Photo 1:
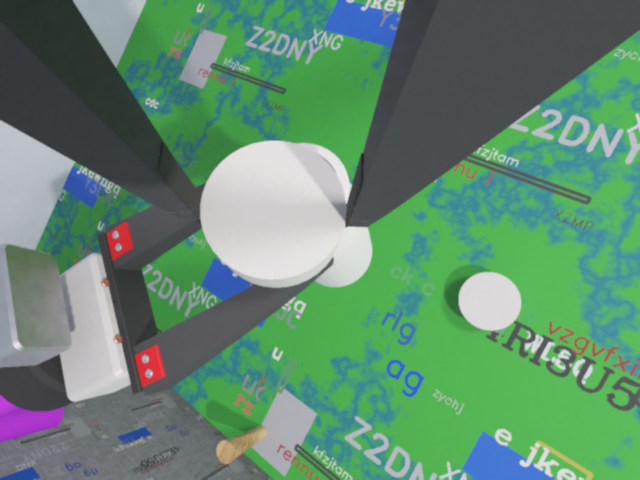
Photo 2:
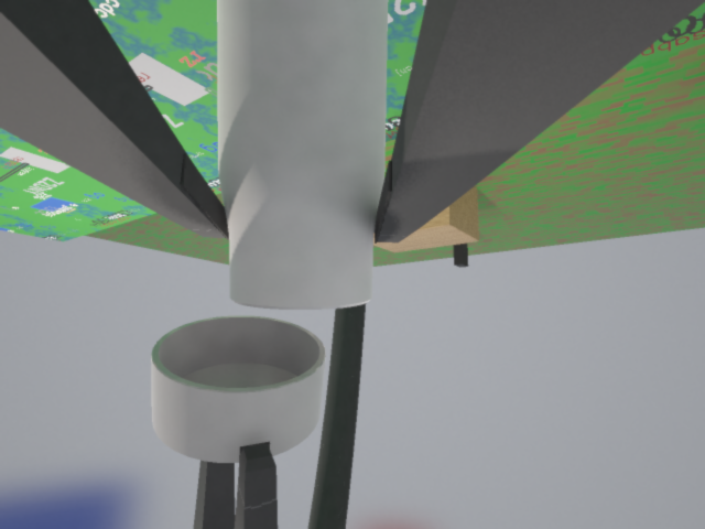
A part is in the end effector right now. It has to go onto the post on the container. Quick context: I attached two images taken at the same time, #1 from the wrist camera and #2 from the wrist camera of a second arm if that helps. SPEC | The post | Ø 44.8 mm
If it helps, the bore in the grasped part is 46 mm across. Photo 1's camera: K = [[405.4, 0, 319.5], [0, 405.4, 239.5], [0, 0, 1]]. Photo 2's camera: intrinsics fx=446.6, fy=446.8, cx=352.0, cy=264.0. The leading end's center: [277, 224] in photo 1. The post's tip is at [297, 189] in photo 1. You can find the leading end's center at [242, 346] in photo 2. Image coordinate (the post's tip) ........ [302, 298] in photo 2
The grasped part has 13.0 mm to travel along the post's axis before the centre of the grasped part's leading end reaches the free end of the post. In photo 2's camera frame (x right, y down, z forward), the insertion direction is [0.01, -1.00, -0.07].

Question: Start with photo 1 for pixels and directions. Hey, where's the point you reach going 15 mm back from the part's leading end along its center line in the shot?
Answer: [275, 212]
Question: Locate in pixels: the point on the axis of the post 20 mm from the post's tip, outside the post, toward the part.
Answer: [284, 170]
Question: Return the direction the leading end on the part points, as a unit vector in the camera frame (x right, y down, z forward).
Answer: [-0.03, 0.25, 0.97]
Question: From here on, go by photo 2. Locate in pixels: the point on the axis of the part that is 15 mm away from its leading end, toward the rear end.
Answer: [240, 391]
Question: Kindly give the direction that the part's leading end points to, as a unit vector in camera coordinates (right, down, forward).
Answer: [0.10, -0.96, -0.26]
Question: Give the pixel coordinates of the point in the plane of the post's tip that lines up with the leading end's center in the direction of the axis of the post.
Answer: [242, 303]
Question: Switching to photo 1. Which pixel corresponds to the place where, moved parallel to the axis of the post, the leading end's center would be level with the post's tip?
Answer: [286, 233]
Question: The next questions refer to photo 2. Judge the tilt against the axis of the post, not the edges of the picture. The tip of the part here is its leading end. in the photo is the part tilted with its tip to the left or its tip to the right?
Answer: right
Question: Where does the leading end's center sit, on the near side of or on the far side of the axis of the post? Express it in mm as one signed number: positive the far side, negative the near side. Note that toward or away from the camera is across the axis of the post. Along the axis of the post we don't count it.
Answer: -8
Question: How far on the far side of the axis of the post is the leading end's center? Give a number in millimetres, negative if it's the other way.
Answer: -8
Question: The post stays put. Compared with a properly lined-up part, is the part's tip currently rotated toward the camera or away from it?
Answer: The tip is rotated 12° toward the camera.
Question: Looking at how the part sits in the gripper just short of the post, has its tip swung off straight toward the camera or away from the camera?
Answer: Its tip has swung 12° toward the camera.
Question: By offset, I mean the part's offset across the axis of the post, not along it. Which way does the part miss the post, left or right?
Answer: left
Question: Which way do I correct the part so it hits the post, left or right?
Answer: right
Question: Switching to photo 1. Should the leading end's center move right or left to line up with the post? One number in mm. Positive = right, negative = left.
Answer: 4
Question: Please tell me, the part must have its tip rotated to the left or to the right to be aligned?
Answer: To the right.
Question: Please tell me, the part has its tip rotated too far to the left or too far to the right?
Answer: Too far to the left.
